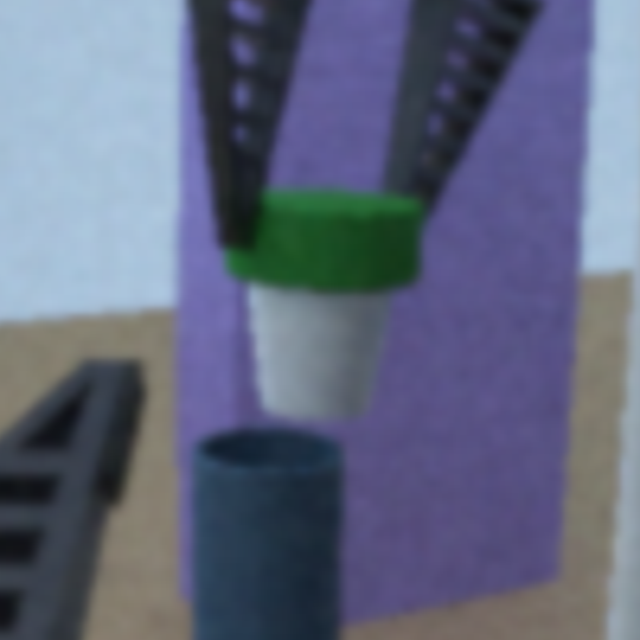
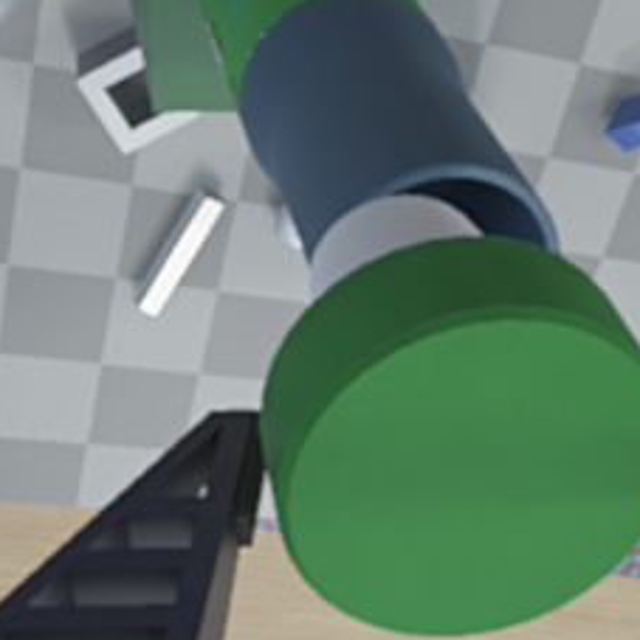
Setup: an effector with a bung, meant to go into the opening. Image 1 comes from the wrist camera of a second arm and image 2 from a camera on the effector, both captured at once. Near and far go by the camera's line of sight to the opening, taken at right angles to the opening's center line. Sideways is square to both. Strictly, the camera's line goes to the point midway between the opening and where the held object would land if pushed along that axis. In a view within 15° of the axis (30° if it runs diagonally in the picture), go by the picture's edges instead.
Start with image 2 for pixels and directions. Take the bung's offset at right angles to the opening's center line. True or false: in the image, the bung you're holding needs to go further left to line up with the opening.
False

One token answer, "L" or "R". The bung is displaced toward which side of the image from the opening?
L

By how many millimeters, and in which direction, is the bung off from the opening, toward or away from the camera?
8.6 mm toward the camera
